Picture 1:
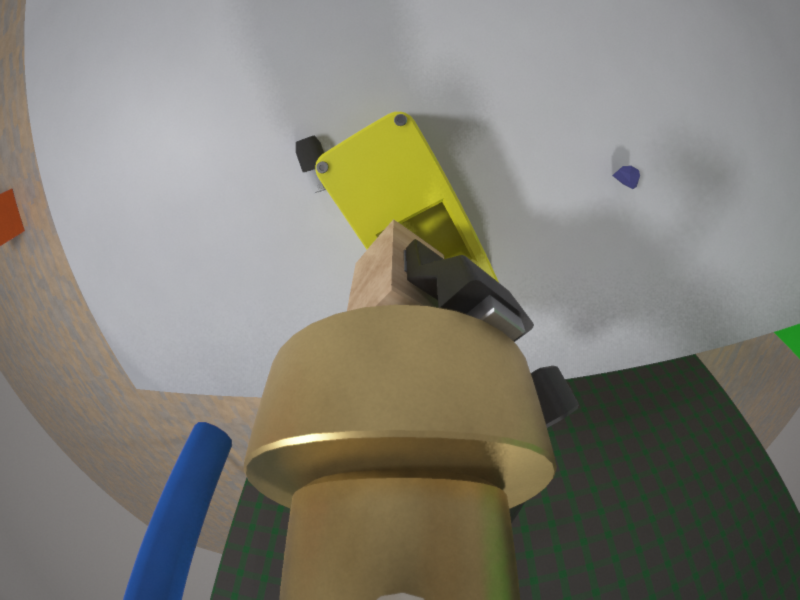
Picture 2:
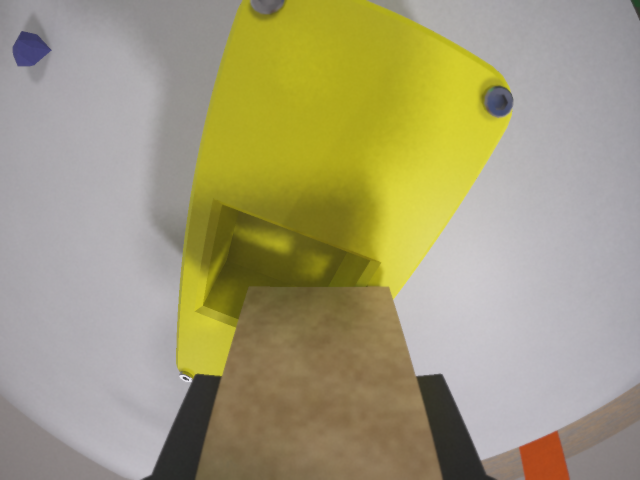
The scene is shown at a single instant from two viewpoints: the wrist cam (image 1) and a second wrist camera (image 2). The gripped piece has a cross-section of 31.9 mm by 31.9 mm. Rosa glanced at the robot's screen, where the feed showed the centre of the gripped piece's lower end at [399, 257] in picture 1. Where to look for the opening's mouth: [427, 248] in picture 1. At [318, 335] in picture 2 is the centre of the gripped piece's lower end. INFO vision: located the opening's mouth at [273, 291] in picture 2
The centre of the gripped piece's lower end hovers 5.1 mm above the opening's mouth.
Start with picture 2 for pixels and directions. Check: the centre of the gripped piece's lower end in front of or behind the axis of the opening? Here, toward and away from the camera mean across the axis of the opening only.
behind

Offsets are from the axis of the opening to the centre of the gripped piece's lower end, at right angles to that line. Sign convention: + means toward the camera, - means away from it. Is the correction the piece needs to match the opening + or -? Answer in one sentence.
The correction is +.

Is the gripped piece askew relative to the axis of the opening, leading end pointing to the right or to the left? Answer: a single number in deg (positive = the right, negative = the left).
-5

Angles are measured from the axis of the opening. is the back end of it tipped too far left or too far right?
right

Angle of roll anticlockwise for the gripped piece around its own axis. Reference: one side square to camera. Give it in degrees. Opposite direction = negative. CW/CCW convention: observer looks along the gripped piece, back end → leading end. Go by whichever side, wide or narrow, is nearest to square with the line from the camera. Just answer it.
0

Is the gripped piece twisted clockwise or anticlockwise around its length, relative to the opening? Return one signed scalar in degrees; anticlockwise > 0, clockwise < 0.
21

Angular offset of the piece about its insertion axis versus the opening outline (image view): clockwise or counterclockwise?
counterclockwise

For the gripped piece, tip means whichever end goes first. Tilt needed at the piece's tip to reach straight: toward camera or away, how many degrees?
Toward, 8°

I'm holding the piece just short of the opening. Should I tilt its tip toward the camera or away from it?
Toward the camera.

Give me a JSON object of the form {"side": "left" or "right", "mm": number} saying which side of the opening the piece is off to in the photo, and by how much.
{"side": "right", "mm": 13.6}
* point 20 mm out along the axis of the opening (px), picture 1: [430, 264]
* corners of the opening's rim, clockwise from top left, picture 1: [380, 235], [442, 202], [473, 260], [414, 289]
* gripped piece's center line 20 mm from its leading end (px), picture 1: [398, 281]
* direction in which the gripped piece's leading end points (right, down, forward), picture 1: [0.00, -0.64, 0.77]
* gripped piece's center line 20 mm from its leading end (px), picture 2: [318, 399]
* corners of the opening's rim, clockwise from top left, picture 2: [219, 208], [370, 265], [315, 350], [200, 309]
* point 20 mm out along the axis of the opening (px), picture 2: [253, 355]
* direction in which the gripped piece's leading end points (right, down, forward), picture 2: [0.00, -0.47, 0.88]
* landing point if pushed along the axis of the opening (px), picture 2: [320, 320]
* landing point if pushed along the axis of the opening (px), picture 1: [399, 253]
